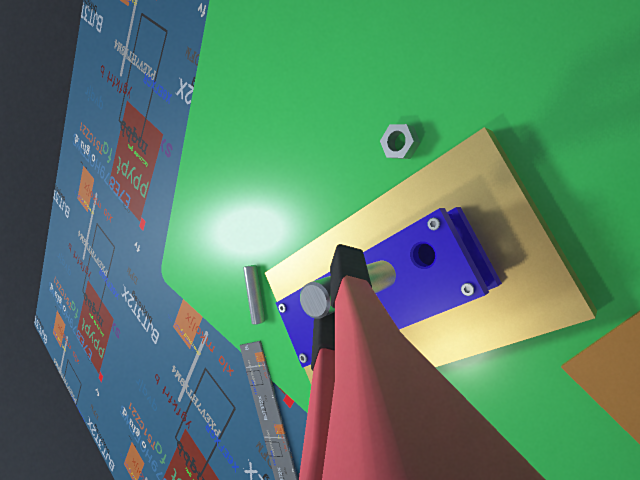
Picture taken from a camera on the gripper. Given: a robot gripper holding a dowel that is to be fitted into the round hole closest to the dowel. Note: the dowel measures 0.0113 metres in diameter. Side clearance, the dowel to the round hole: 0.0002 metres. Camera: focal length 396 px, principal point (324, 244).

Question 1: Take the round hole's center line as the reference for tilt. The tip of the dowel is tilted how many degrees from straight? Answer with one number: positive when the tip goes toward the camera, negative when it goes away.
-3°

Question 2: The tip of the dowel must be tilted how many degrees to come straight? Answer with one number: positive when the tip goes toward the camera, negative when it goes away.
+3°

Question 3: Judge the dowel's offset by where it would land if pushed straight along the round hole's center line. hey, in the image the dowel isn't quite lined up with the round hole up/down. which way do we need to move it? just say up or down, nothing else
up

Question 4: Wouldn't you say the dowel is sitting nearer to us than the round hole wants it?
Yes

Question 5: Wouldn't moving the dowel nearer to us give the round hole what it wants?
No
